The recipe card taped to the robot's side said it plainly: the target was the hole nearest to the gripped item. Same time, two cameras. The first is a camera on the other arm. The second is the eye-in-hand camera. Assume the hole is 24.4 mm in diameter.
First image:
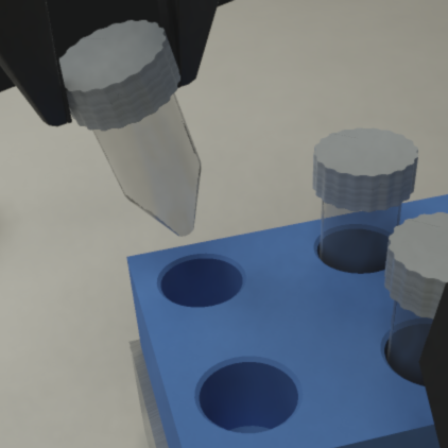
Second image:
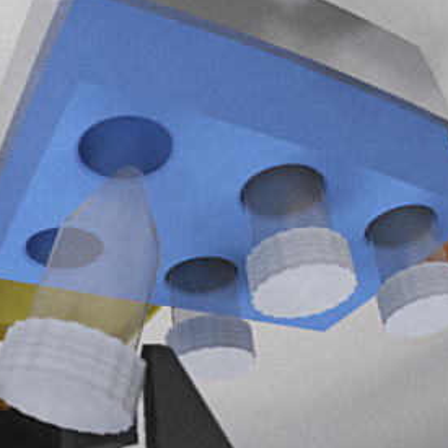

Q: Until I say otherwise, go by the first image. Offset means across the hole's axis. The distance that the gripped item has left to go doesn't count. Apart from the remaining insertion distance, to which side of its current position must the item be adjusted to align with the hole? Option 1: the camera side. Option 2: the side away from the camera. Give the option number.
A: 1
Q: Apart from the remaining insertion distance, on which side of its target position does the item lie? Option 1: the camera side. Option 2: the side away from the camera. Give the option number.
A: 2
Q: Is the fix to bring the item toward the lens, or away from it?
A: Toward the lens, 6.5 mm.
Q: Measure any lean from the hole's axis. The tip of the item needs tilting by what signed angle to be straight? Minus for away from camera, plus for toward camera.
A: +9°
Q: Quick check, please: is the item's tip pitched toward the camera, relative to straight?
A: No
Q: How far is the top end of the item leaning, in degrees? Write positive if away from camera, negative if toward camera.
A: -9°
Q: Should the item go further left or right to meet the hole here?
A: right
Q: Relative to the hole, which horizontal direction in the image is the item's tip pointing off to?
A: Right
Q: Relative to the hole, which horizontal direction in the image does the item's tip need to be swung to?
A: Left
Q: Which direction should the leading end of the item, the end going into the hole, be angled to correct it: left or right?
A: left
